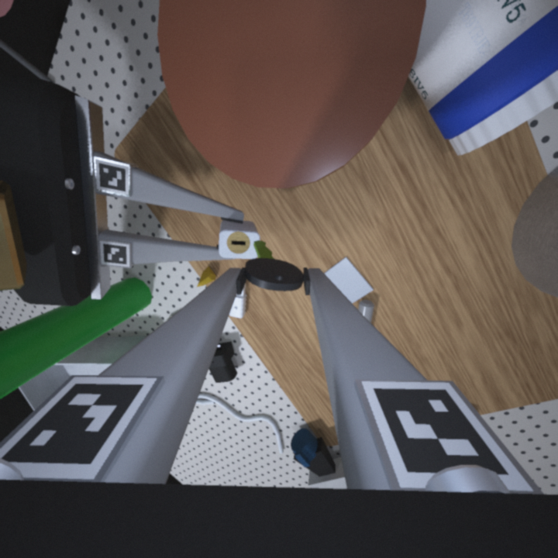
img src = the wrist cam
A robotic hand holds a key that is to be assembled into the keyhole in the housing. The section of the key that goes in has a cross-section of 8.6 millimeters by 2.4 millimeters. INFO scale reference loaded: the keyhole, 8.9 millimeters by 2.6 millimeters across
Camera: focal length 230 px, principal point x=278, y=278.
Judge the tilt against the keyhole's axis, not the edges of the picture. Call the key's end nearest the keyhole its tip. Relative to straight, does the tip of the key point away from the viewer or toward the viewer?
toward

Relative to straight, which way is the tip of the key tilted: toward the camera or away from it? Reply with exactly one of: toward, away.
toward

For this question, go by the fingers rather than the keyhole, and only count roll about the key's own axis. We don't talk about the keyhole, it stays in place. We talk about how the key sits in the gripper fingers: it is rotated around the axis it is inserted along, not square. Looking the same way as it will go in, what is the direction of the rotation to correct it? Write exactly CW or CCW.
CCW

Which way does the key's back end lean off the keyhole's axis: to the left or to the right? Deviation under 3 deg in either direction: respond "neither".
neither

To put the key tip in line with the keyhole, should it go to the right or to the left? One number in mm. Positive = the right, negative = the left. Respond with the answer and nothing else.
-12.9

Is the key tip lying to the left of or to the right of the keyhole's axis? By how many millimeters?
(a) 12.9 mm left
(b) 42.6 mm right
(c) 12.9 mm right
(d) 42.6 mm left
c

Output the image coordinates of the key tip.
x=259, y=242

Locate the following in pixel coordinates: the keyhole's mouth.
x=238, y=242

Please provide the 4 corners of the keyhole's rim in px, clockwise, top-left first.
x=231, y=240, x=245, y=241, x=245, y=245, x=231, y=244

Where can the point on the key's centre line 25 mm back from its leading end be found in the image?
x=267, y=258

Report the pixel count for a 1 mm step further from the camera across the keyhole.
1.5

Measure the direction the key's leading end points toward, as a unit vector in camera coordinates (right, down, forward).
[-0.22, -0.47, 0.86]

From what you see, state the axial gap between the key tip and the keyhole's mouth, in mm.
4.5 mm

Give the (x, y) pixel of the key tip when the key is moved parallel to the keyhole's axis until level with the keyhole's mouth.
x=259, y=240

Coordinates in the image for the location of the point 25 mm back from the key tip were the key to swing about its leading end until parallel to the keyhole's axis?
x=265, y=256
